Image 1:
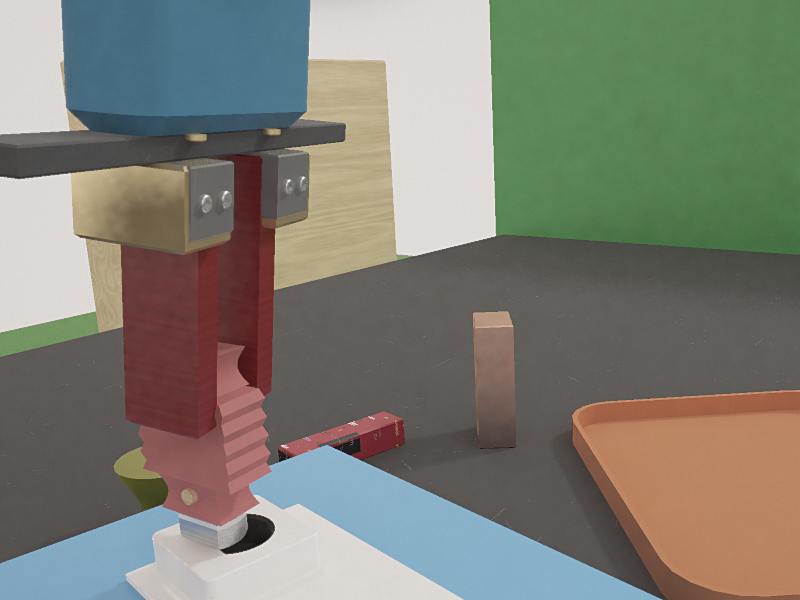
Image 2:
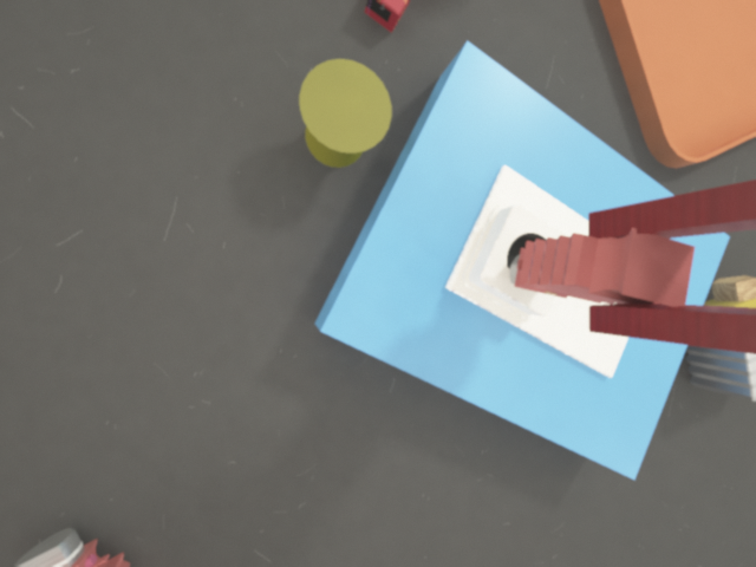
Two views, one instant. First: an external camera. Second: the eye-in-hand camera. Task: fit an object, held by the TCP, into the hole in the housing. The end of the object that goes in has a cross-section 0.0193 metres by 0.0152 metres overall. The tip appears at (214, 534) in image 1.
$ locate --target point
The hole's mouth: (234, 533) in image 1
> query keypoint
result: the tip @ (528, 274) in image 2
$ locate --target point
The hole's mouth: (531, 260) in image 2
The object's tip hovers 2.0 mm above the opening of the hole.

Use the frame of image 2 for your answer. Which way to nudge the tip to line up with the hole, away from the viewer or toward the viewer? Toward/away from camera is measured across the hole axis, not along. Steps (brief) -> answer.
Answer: Image 2: tip at (528, 274), hole at (531, 260)
Image 1: tip at (214, 534), hole at (234, 533)
Let g be the gap along the axis, d the offset away from image 2's camera, and s the offset downward in image 2
s ≈ 5.6 mm
In image 2 it looks -1.4 mm out along the axis: 0.6 g + 0.8 d - 0.02 s = -1.4
In image 1 it looks 0.4 mm out along the axis: 0.89 g - 0.25 d - 0.39 s = 0.4
Solving: g = 2.0 mm, d = -3.1 mm
Answer: Away
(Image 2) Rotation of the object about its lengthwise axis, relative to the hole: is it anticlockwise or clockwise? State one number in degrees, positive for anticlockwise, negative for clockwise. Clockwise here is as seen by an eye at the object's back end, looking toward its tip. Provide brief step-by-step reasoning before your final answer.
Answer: Across its tip, its midline runs from (525, 291) to (531, 257)
Matched to the hole, that would run from (521, 289) to (535, 259)
So it's rolled about 16° anticlockwise
Answer: 16
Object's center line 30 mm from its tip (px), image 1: (202, 438)
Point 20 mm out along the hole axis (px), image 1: (227, 470)
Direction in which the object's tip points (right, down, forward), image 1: [0.05, 0.97, 0.23]
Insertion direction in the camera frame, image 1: [0.05, 0.97, 0.23]
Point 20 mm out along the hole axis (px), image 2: (566, 257)
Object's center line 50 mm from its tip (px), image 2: (640, 270)
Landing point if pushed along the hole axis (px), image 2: (525, 274)
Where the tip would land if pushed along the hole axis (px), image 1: (215, 541)
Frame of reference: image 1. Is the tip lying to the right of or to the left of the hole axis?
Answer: Left
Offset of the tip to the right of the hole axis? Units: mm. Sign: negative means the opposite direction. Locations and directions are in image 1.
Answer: -5.7
